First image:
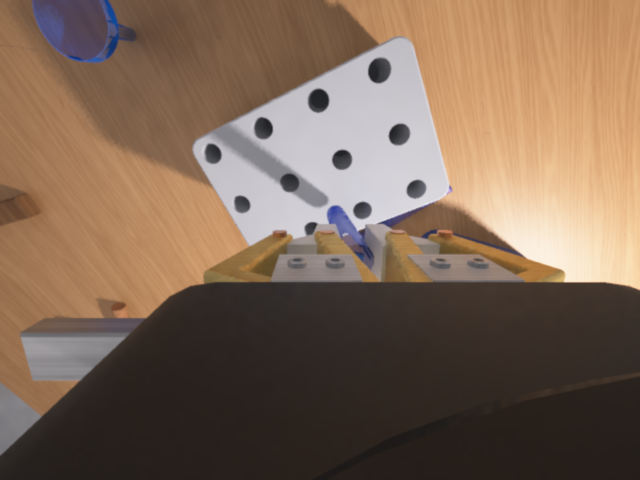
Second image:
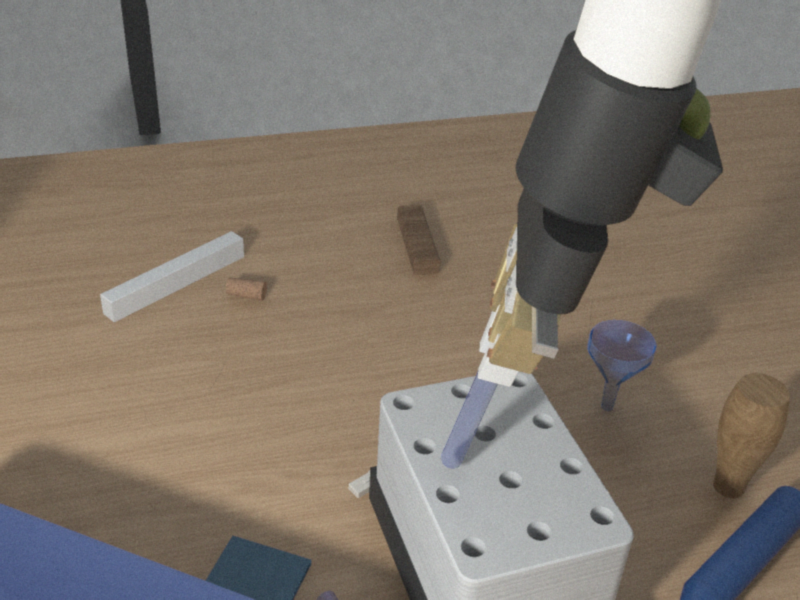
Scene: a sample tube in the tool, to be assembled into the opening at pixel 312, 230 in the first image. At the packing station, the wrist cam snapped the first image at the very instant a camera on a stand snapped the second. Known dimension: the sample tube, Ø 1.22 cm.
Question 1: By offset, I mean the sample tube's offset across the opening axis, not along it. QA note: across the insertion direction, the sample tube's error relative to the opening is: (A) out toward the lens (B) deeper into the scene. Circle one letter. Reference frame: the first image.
A
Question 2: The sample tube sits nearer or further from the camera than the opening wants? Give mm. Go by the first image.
Nearer, 15 mm.
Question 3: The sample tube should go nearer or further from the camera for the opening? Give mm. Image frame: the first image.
Further, 15 mm.
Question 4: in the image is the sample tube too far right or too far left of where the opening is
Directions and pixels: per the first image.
too far right
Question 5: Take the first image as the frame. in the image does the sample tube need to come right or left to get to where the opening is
left
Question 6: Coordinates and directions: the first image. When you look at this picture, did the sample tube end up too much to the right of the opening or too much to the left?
right
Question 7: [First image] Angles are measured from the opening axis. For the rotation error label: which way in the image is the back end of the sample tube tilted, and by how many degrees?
Right, 2.4°
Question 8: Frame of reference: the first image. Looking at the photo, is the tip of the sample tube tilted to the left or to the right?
To the left.
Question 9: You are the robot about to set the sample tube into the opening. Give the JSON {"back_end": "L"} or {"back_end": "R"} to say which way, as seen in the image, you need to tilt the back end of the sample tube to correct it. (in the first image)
{"back_end": "L"}
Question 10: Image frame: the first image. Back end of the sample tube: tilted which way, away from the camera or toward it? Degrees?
Toward the camera, 12.0°
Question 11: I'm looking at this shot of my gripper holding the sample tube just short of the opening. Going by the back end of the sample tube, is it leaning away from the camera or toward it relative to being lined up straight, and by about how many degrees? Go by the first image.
Toward the camera, 12.0°
